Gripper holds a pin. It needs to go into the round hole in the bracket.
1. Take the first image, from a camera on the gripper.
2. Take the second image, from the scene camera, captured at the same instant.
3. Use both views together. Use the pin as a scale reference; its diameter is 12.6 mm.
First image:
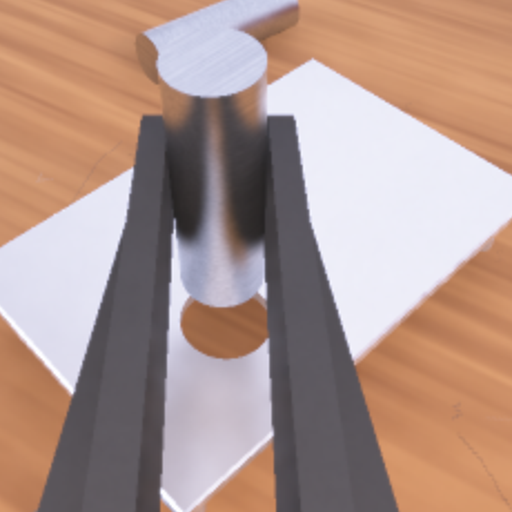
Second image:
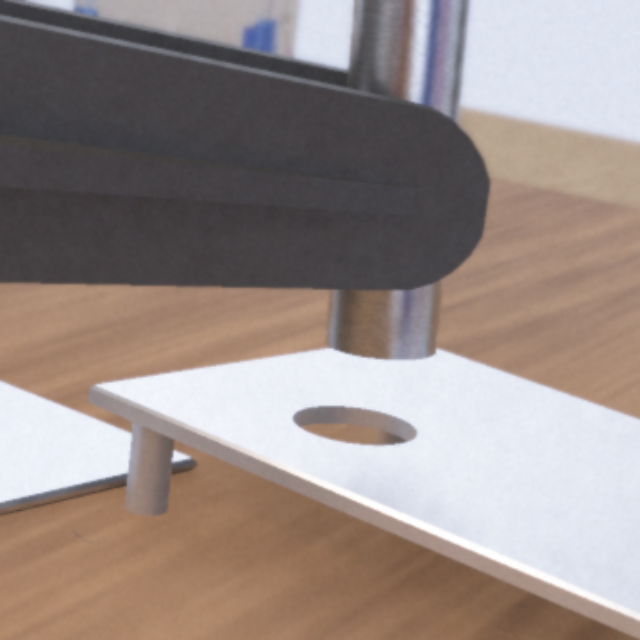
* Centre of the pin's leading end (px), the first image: (222, 271)
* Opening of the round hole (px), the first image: (226, 318)
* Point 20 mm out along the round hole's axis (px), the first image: (227, 232)
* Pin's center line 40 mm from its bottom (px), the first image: (212, 60)
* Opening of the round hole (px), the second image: (355, 425)
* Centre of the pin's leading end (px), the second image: (380, 346)
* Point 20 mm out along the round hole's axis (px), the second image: (377, 254)
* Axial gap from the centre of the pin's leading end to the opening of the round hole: 9 mm
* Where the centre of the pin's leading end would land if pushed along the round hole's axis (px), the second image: (370, 425)
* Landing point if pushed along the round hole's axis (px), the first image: (222, 309)

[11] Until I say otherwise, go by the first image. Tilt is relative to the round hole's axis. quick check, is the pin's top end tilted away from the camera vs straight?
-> no

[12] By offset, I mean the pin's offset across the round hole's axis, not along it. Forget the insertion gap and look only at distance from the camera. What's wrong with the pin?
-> Too far from the camera.

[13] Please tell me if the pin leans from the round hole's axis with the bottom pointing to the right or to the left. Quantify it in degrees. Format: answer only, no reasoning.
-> Right, 2°

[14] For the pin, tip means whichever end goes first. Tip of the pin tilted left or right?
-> Right

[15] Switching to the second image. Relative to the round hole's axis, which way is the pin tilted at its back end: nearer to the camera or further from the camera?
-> Further

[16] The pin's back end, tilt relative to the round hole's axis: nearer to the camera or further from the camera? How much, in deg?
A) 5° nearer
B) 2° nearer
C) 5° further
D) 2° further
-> D

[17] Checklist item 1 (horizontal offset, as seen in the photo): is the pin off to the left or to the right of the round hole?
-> Right
